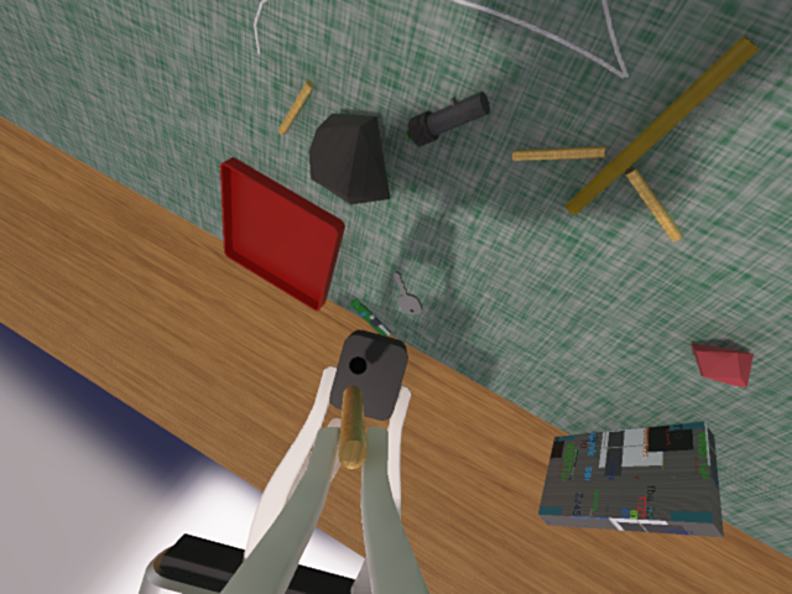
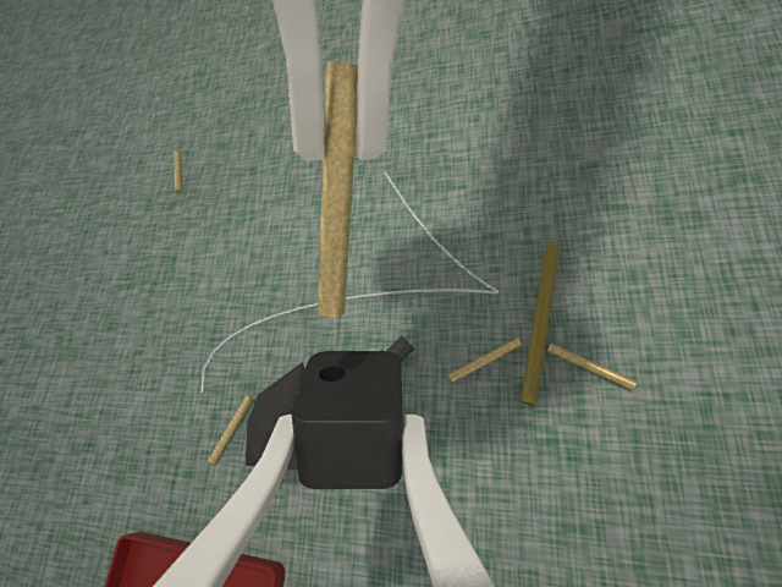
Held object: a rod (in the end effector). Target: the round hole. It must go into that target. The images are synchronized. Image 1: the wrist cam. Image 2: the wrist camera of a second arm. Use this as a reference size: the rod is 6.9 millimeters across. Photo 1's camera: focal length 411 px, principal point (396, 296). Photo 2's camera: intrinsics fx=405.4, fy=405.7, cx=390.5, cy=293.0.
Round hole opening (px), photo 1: (358, 365)
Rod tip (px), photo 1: (352, 394)
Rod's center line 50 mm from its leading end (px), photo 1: (352, 446)
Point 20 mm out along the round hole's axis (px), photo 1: (353, 375)
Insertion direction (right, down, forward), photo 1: [0.00, -0.01, 1.00]
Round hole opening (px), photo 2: (332, 373)
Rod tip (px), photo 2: (331, 311)
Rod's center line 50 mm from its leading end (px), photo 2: (342, 92)
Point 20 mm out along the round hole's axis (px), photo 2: (328, 311)
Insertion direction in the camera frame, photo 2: [0.00, 0.92, 0.39]
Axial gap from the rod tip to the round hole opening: 23.0 mm
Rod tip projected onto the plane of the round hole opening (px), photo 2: (335, 387)
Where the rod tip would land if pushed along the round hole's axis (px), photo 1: (358, 381)

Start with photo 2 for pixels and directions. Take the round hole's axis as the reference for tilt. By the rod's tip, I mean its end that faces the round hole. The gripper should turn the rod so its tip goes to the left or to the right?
So the tip goes to the right.

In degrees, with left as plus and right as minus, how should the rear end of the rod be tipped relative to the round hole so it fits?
+6°

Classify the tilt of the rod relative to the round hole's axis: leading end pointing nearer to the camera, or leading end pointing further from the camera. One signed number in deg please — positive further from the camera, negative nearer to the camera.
0

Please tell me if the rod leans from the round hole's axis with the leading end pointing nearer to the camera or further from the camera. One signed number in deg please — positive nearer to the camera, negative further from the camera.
0

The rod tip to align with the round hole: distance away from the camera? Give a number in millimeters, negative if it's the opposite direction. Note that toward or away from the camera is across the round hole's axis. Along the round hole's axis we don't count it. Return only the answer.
+6.6
